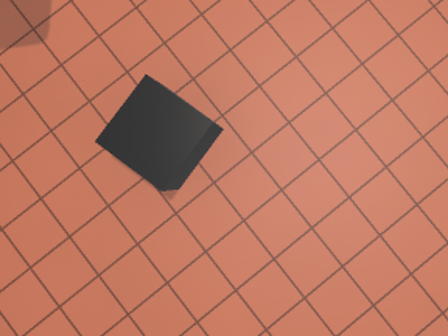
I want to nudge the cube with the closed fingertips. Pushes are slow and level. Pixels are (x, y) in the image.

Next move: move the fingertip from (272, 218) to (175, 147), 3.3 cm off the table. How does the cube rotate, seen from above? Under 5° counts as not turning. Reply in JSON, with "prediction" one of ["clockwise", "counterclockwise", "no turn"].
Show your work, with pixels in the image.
In the image, it goes mostly left.
The center of mass is at (163, 134). Projected to the push's height, it's at (156, 132).
The push's line passes through the center of mass.
Pushing left, through the center of mass, slides it with almost no turn.
Answer: {"prediction": "no turn"}
